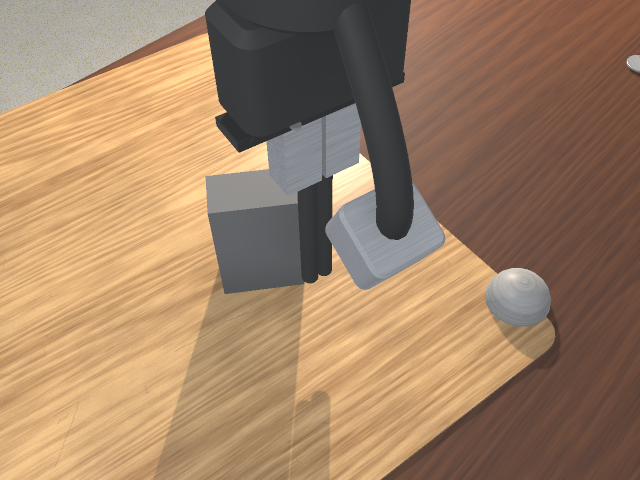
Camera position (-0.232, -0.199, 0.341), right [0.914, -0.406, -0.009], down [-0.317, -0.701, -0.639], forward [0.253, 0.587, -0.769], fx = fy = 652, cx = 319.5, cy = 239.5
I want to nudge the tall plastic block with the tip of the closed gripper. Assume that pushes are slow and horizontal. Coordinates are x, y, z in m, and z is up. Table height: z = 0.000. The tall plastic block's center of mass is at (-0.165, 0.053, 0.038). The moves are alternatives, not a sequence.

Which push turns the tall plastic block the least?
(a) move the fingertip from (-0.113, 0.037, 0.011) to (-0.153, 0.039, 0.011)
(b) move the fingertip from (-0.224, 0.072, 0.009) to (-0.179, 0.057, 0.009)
(b)

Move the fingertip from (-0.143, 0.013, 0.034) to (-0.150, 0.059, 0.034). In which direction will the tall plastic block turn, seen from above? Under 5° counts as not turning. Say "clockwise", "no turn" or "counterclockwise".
counterclockwise

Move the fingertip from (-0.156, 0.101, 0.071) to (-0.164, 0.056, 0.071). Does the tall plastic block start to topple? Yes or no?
Yes

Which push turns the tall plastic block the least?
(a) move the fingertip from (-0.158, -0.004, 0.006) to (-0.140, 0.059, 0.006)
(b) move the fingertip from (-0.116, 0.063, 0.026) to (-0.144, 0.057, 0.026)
(b)

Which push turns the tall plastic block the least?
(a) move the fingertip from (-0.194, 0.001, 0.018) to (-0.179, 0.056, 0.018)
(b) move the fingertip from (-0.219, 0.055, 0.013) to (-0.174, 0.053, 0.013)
(b)
